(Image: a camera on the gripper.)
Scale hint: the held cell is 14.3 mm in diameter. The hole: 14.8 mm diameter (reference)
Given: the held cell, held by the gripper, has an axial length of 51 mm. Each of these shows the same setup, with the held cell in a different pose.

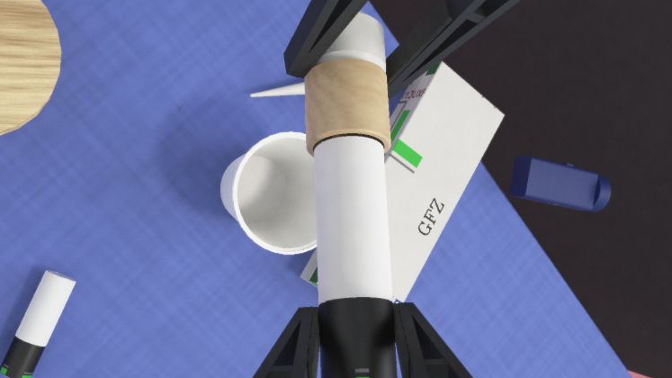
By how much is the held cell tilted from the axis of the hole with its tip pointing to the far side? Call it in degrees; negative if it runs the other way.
0
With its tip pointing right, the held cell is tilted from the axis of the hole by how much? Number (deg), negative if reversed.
0

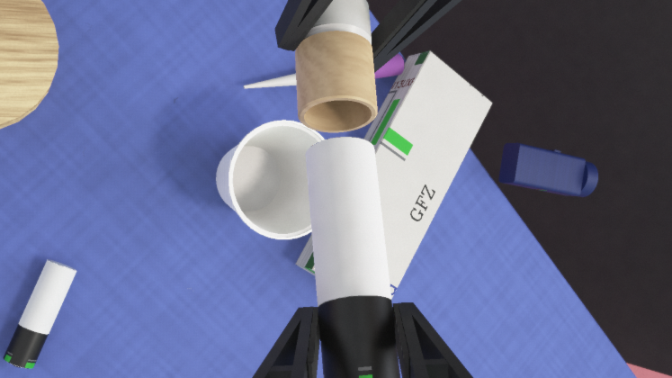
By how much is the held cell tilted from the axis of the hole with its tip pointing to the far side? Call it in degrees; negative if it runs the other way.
1
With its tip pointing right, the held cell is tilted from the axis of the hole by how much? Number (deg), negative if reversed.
-2

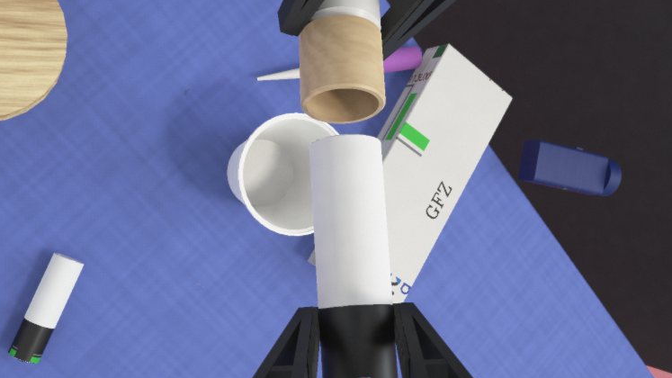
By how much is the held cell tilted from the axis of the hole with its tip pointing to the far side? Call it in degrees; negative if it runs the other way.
-8
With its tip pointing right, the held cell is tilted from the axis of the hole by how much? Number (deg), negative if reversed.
-1

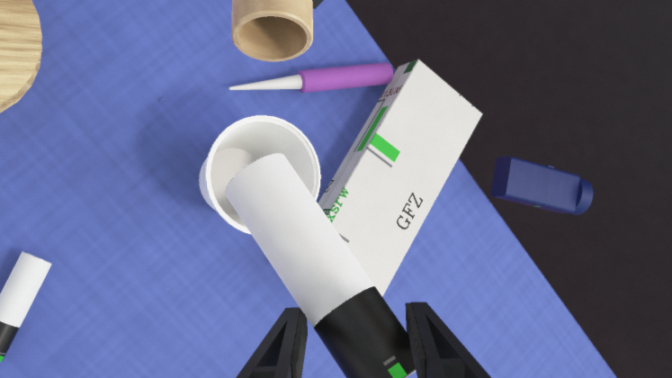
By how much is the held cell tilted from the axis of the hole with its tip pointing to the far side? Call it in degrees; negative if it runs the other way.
-4
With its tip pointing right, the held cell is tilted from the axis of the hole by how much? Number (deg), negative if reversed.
-32

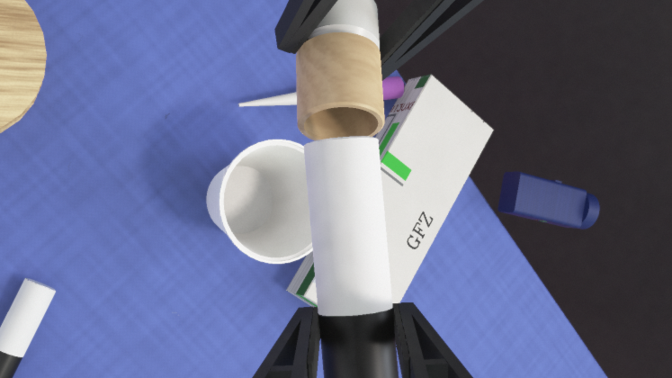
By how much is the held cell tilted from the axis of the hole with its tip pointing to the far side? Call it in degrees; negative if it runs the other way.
-20
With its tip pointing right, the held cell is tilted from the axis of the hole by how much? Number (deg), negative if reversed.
-3
